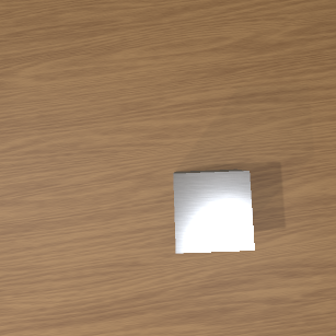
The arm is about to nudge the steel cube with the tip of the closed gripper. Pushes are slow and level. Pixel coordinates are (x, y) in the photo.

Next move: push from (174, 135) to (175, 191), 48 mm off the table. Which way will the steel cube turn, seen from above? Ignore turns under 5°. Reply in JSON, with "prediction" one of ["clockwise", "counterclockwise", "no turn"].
{"prediction": "counterclockwise"}
